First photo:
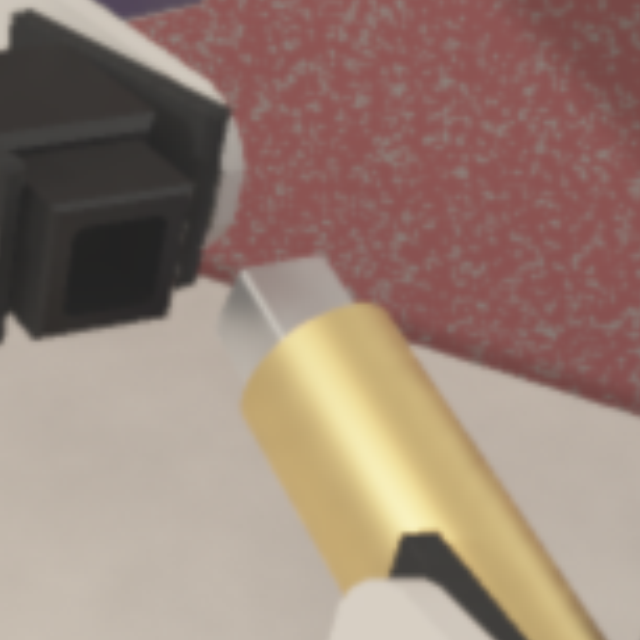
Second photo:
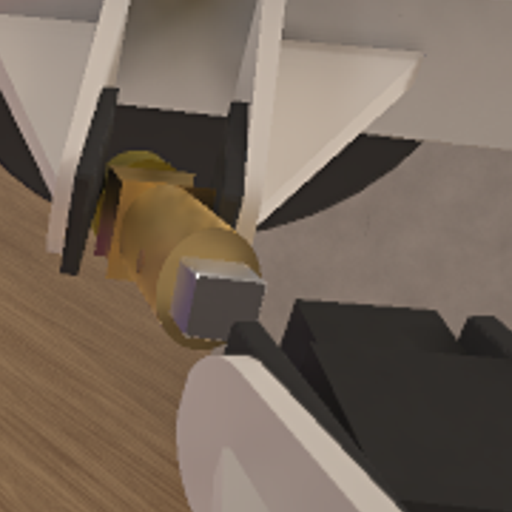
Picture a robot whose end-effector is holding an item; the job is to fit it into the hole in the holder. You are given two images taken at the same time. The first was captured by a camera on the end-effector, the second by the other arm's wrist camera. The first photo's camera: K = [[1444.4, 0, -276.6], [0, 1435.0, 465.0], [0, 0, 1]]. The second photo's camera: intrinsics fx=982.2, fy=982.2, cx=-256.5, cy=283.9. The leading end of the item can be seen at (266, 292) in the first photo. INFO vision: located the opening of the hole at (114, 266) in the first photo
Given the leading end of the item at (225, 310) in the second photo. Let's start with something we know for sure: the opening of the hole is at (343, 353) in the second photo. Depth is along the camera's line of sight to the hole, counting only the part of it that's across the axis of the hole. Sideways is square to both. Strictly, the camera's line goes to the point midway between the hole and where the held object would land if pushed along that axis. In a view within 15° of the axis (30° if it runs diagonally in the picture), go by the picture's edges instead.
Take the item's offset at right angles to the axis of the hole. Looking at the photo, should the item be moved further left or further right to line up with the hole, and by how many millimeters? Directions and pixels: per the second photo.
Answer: Further right, 7.1 mm
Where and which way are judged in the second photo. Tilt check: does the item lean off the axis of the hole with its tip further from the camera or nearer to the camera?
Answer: Nearer
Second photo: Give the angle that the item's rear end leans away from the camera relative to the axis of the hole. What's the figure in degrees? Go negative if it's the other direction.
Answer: 16
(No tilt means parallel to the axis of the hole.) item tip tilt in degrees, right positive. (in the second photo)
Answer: 8
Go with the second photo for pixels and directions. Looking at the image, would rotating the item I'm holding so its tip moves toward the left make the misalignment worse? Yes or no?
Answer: No
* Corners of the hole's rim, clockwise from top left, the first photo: (73, 228), (168, 213), (152, 303), (61, 318)
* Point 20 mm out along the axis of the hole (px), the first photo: (280, 429)
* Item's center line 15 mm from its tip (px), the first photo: (377, 471)
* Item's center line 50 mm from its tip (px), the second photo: (136, 207)
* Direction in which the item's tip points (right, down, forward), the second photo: [-0.22, 0.26, -0.94]
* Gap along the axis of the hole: 5.6 mm
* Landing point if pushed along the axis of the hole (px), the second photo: (239, 346)
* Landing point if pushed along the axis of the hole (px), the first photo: (221, 253)
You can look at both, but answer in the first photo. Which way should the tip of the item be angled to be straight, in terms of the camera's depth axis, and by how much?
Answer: Away from the camera, 11°
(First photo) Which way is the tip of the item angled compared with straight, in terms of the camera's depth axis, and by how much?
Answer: Toward the camera, 11°
